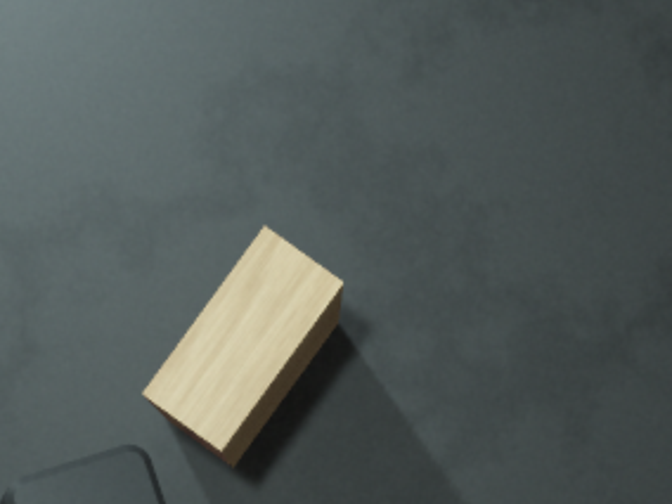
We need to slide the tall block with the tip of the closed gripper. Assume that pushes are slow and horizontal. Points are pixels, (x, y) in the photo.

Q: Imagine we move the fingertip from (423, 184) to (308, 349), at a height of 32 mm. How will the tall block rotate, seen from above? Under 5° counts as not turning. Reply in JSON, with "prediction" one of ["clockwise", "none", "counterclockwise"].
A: {"prediction": "clockwise"}
